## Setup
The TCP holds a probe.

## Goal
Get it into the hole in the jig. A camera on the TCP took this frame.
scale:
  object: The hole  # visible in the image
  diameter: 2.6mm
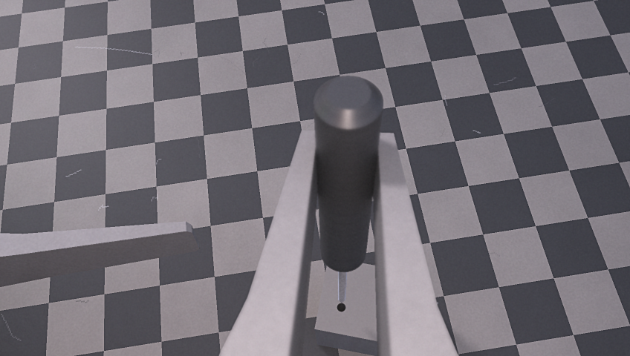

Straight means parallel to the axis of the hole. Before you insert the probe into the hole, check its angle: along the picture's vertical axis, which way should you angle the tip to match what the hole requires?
Up
